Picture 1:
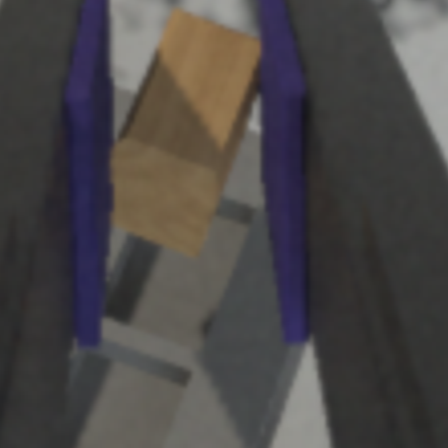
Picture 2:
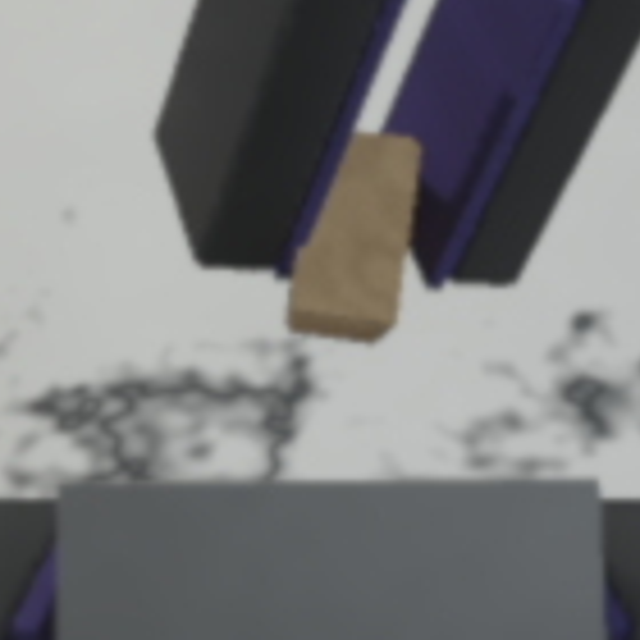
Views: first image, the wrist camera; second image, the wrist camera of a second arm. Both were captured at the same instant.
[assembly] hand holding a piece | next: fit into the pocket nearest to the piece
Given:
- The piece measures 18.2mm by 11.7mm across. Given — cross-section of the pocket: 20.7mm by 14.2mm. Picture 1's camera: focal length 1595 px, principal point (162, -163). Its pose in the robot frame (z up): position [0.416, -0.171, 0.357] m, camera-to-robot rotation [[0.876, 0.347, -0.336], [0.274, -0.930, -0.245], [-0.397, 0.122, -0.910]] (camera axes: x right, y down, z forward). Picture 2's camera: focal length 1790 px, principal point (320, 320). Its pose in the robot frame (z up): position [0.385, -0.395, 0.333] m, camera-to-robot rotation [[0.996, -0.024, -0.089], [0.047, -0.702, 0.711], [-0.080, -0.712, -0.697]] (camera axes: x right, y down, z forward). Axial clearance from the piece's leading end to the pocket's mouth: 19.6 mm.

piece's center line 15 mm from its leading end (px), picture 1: (190, 116)
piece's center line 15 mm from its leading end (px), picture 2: (354, 202)
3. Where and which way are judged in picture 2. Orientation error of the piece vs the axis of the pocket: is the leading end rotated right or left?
left
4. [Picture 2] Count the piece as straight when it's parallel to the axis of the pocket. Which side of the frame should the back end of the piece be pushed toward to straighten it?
Left
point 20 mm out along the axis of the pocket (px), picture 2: (337, 328)
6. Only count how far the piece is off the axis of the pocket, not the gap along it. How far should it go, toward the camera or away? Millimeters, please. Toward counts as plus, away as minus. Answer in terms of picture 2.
+1 mm
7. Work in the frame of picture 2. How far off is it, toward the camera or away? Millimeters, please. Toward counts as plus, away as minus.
-1 mm
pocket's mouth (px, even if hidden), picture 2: (339, 507)
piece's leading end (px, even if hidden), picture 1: (175, 174)
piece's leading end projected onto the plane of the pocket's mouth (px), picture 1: (178, 253)
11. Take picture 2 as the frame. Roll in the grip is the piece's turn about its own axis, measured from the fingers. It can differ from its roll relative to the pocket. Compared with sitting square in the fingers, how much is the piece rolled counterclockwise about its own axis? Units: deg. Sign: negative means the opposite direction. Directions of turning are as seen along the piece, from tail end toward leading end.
-21.4
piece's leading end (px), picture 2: (336, 332)
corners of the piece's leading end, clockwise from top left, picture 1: (161, 102), (237, 131), (190, 251), (111, 219)
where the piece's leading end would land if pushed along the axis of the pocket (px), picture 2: (339, 508)
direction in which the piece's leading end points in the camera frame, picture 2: [-0.14, 0.99, -0.11]
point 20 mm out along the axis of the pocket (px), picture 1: (173, 179)
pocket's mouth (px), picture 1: (176, 259)
